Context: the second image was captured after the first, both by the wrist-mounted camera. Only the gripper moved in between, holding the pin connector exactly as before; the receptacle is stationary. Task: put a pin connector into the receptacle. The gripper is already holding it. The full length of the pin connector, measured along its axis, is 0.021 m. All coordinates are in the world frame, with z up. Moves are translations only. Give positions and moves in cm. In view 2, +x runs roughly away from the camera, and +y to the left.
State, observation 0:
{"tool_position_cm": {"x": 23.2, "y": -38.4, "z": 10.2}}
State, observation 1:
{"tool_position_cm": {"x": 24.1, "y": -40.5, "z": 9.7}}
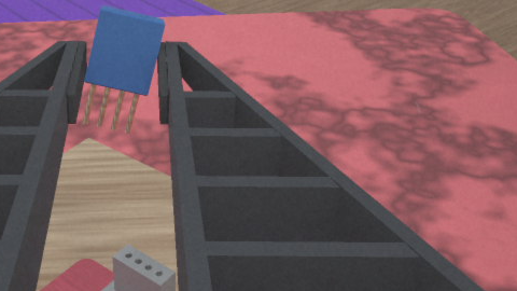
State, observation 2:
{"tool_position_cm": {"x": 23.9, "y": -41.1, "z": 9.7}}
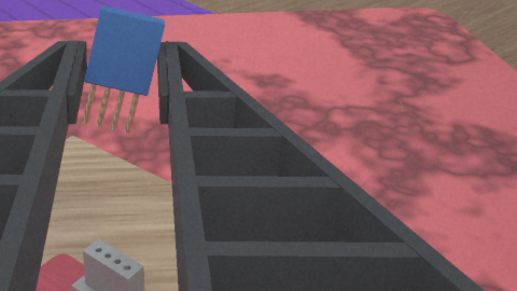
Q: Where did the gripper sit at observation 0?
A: {"x": 23.2, "y": -38.4, "z": 10.2}
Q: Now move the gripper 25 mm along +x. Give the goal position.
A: {"x": 26.4, "y": -41.1, "z": 9.7}
